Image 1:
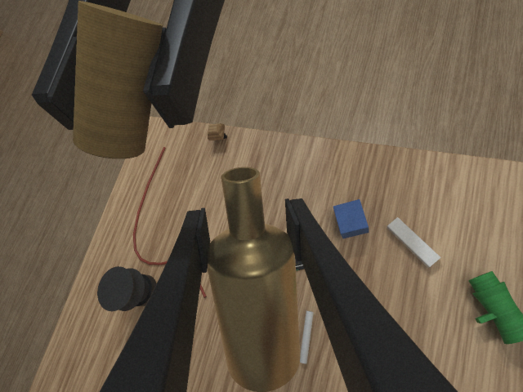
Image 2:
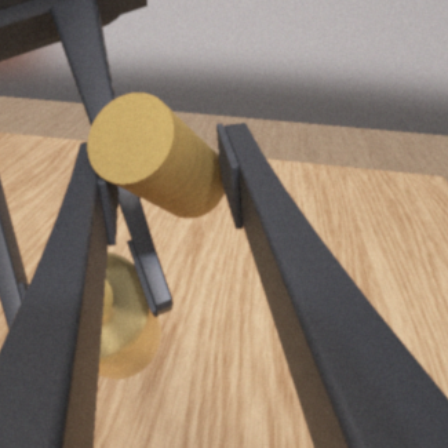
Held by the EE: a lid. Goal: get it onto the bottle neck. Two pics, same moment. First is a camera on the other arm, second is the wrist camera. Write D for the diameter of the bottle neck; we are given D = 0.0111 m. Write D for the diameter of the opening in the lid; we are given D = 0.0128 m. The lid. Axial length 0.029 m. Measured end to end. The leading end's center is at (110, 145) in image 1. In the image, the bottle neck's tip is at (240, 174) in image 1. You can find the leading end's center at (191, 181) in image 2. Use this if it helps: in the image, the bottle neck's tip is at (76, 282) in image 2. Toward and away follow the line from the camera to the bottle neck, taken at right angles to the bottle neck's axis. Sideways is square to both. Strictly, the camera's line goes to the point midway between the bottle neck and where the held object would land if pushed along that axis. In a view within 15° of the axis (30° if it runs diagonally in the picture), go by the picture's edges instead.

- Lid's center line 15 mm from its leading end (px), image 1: (116, 83)
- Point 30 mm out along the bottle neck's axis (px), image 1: (226, 61)
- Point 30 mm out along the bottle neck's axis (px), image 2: (42, 243)
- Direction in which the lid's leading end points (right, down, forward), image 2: [0.36, 0.37, 0.86]
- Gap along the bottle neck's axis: 15 mm
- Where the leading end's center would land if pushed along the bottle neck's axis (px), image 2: (192, 205)
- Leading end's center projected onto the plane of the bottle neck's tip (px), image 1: (126, 198)
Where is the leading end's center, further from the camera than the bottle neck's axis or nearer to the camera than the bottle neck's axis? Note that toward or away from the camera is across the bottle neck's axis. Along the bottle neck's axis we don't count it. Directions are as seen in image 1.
Nearer
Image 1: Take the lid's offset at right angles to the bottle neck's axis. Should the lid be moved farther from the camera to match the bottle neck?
Yes
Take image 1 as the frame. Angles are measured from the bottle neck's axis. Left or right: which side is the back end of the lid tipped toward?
Right
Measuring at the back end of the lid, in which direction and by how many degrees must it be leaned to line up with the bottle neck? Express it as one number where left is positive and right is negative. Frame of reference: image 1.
+20°
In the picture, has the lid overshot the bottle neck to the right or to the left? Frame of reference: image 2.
It has overshot to the right.
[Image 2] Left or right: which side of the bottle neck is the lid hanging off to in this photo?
right
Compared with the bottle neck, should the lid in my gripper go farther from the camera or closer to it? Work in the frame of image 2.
It should go closer to the camera.
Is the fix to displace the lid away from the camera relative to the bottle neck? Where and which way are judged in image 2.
No
